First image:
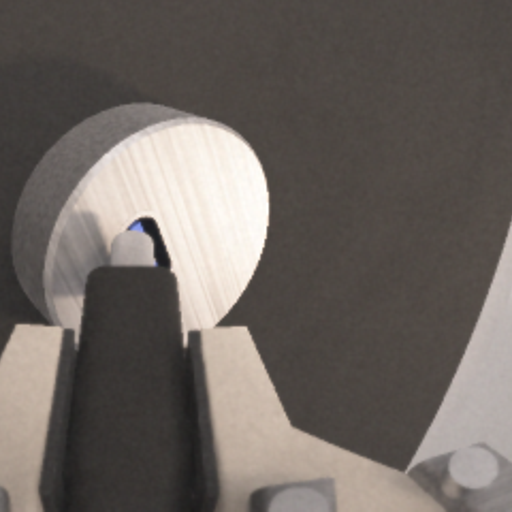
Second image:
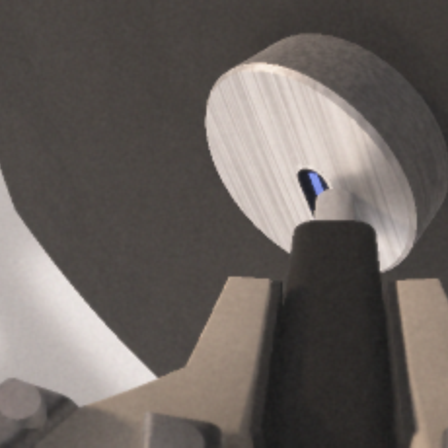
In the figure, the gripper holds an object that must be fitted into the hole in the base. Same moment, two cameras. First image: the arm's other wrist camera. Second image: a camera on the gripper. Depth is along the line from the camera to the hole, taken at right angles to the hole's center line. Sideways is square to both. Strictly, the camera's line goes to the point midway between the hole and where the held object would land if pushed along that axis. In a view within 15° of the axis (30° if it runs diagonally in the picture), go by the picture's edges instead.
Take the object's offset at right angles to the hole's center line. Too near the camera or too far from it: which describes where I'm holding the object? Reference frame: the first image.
Too near the camera.

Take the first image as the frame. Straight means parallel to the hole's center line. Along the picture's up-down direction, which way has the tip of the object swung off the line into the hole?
Upward

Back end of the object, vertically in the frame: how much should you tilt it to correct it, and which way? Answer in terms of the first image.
29.6°, up

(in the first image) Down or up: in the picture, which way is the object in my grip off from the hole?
down

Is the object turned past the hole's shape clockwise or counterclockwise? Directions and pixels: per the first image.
clockwise

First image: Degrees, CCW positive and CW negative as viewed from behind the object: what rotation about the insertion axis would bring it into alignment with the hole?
18.7°

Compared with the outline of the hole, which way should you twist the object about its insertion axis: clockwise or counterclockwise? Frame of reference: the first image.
Twist it counterclockwise.

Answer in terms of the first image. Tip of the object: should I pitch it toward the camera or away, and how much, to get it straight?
Toward, 18.3°

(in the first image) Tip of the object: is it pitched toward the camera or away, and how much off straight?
Away, 18.3°

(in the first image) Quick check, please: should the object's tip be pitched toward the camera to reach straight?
Yes
